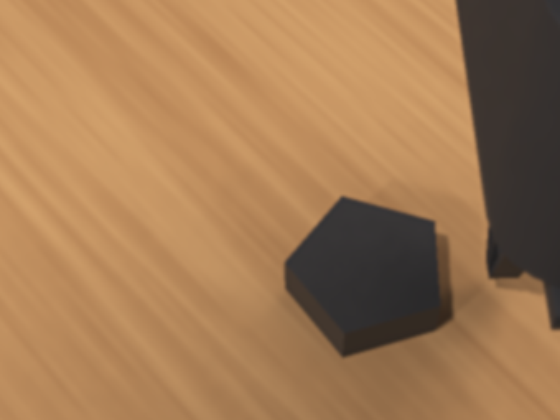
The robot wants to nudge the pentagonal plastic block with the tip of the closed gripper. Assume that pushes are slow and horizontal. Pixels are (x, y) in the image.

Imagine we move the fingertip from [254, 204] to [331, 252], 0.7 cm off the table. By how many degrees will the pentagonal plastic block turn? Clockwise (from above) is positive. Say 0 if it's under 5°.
0
